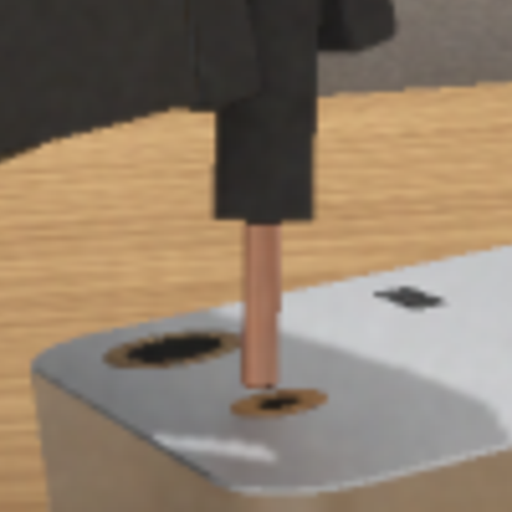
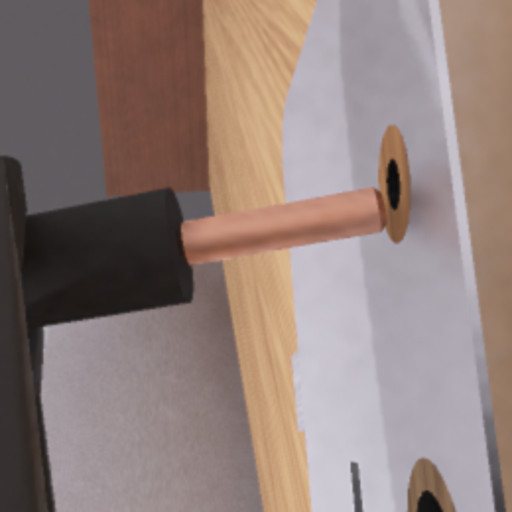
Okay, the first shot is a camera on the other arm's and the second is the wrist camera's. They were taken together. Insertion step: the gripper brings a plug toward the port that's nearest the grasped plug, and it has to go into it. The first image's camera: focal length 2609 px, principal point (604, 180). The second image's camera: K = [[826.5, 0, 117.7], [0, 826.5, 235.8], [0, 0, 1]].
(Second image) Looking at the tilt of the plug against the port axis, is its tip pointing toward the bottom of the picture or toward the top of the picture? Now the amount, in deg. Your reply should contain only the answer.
7° up
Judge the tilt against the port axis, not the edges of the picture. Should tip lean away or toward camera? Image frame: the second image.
away
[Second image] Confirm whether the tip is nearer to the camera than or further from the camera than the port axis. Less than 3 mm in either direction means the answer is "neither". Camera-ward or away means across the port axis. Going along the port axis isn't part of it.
neither
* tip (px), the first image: (259, 388)
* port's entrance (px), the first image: (278, 403)
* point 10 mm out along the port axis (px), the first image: (267, 311)
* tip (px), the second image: (383, 208)
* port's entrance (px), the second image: (393, 184)
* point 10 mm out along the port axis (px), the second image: (278, 191)
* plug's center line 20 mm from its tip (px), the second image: (158, 248)
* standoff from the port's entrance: 1.3 mm
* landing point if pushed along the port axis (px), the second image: (399, 207)
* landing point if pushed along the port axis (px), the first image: (261, 401)
